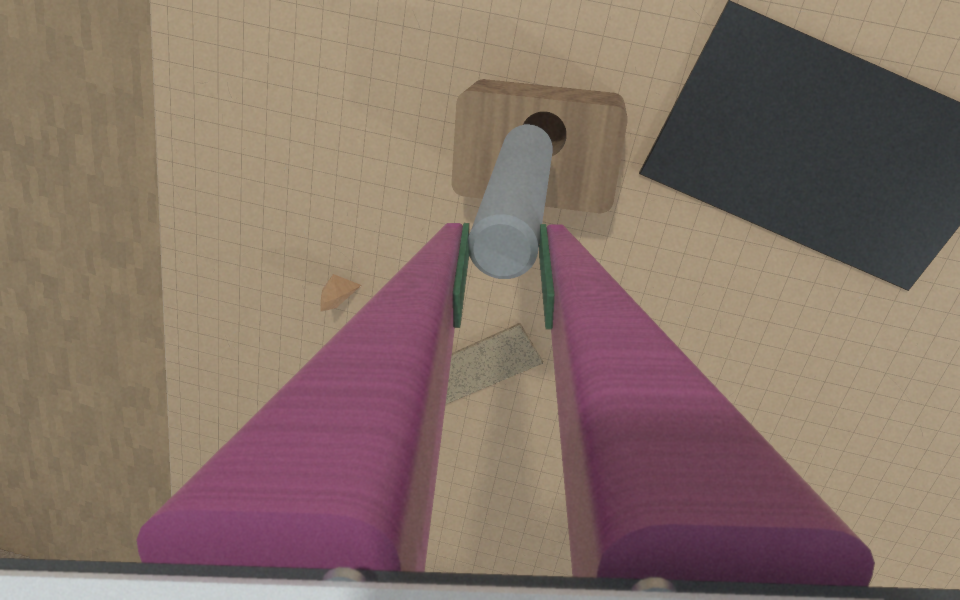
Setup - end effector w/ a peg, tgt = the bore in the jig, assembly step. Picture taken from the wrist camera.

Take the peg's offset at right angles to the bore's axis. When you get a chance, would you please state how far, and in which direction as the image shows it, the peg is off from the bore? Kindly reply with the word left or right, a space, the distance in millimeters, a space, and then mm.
left 4.1 mm
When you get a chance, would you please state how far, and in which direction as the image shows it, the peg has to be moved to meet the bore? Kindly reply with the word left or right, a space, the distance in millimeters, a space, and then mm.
right 4.1 mm
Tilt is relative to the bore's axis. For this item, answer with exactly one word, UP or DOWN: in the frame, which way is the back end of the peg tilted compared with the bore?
DOWN
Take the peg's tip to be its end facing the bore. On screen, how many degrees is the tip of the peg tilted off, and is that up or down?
4.2°, up
